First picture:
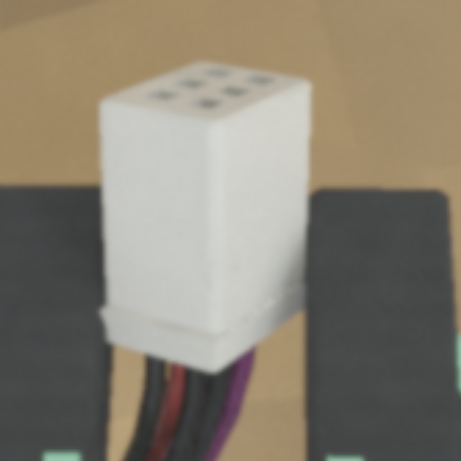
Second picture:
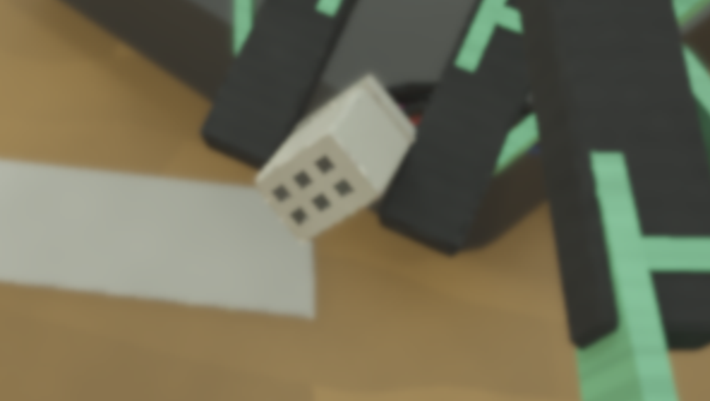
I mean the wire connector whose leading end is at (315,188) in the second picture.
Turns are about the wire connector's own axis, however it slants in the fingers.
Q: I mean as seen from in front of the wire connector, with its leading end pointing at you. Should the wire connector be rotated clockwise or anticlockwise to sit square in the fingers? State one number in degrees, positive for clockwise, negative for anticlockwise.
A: -31.2
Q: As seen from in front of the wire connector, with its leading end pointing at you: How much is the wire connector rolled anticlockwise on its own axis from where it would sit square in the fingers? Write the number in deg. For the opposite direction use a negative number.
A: -31.2
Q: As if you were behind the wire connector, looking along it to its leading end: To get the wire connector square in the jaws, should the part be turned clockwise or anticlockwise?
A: Clockwise
